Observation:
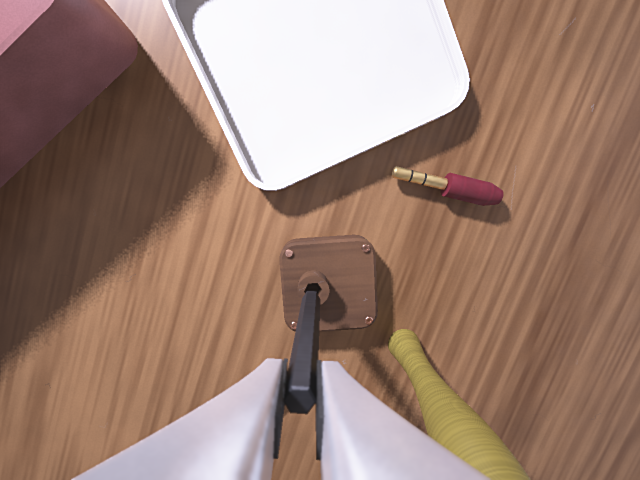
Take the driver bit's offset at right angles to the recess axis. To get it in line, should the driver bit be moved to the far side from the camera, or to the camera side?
To the camera side, 1 mm.
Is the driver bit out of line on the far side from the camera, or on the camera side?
On the far side from the camera, 1 mm.
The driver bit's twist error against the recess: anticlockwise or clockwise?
The twist error is clockwise.
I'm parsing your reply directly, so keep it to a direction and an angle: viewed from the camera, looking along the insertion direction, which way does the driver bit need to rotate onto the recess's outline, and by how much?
counterclockwise 7°
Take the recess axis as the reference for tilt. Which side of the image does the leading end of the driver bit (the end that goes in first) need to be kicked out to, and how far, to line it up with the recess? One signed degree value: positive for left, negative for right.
2°
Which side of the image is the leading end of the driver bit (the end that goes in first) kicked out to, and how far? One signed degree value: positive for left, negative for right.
-2°
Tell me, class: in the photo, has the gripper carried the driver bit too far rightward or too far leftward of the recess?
It has carried it too far leftward.
